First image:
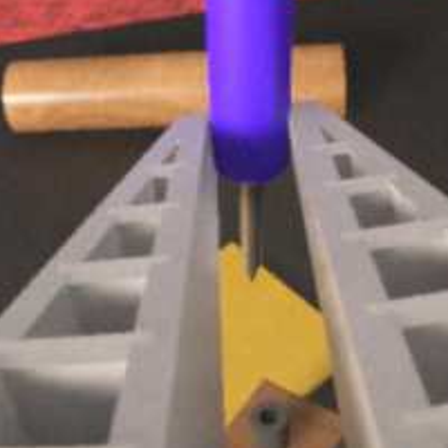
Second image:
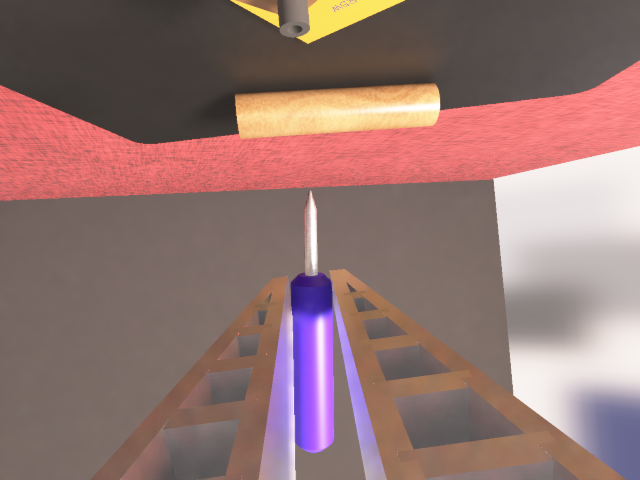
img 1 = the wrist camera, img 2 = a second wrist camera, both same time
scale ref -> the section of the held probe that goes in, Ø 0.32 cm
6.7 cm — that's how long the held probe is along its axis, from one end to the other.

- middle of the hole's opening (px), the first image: (268, 416)
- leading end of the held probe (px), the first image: (251, 282)
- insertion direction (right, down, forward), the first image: [0.06, 0.83, 0.55]
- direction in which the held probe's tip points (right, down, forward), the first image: [-0.01, 0.90, 0.45]
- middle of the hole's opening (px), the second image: (294, 29)
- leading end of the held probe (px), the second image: (310, 190)
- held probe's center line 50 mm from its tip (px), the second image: (313, 383)
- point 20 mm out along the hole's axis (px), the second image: (302, 112)
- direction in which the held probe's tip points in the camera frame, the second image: [-0.01, -0.99, -0.12]
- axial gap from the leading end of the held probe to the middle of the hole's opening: 38 mm
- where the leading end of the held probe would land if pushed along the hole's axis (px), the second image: (295, 35)
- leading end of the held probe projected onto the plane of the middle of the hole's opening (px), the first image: (267, 404)
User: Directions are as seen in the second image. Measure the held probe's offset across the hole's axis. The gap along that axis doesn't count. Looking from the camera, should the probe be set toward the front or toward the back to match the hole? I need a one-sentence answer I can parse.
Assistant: It should be set toward the front.
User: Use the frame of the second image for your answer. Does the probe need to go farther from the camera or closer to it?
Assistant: Closer to the camera, by 3 mm.
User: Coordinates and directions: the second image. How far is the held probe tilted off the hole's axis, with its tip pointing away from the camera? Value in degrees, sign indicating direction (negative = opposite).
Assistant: -7
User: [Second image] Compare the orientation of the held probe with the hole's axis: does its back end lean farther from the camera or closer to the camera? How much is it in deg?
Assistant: farther, 7°
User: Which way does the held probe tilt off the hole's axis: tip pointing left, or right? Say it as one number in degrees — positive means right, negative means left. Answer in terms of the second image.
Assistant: 5
